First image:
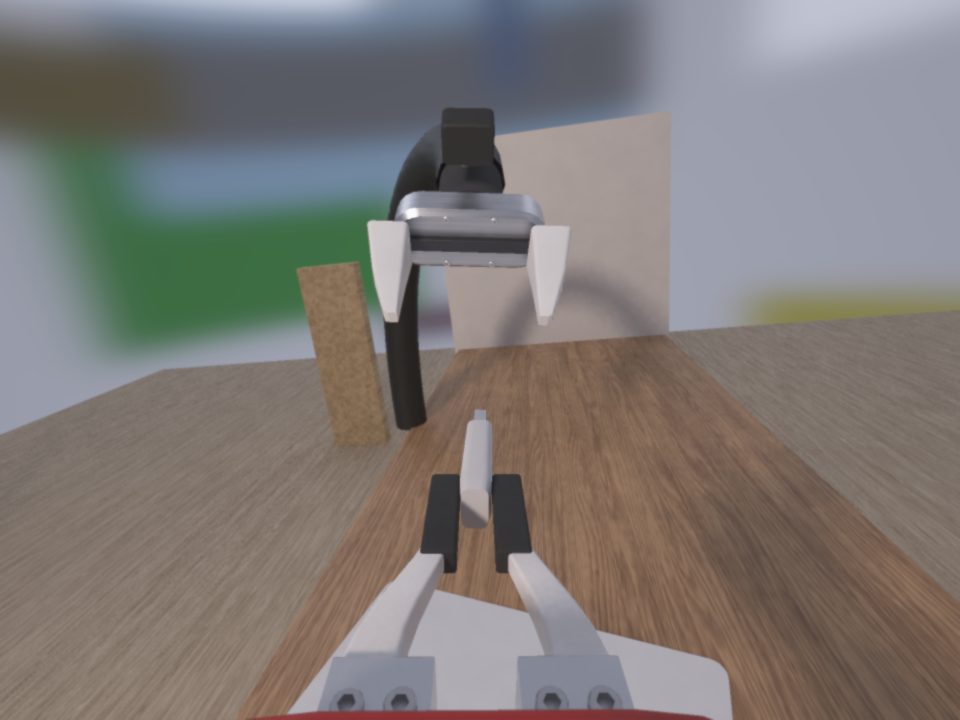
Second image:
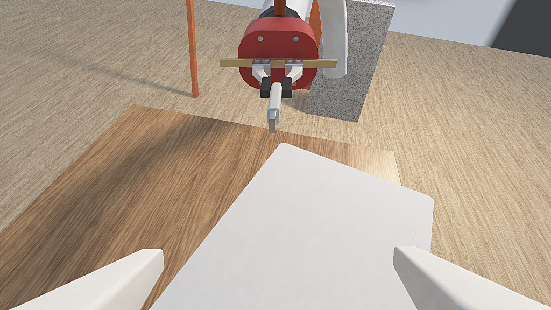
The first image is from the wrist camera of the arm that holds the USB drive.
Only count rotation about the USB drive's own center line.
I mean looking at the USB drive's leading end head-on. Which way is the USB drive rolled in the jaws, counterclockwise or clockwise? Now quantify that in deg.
1° clockwise

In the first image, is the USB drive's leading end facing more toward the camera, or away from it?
away

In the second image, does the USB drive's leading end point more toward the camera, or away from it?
toward
